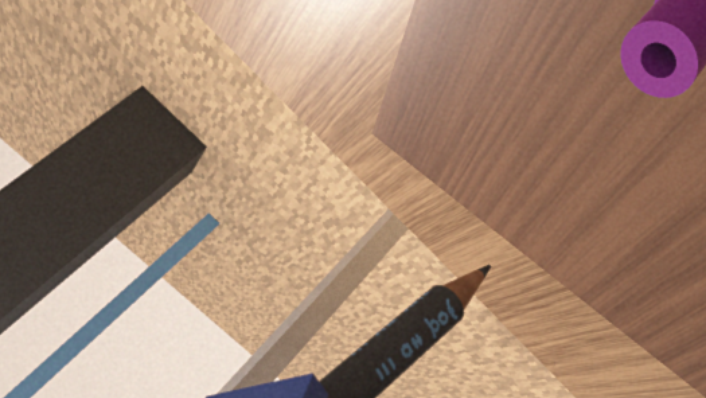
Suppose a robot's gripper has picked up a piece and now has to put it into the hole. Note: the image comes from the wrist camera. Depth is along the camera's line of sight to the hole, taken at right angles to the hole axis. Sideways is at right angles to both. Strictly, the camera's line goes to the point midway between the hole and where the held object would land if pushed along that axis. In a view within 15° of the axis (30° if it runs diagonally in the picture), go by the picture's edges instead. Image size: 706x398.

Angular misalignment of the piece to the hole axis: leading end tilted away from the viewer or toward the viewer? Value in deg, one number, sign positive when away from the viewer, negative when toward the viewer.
5
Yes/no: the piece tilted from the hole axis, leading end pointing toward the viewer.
no
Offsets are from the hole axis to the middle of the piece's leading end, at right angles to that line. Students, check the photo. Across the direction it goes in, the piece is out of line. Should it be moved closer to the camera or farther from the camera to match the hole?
Closer
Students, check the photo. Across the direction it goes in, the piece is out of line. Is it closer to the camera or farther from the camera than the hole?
Farther
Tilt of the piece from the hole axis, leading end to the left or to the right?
right
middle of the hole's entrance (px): (658, 60)
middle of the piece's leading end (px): (489, 266)
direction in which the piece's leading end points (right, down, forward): [0.56, -0.52, 0.65]
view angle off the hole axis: 35°
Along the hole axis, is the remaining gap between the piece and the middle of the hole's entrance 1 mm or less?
no
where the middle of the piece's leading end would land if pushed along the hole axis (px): (615, 114)
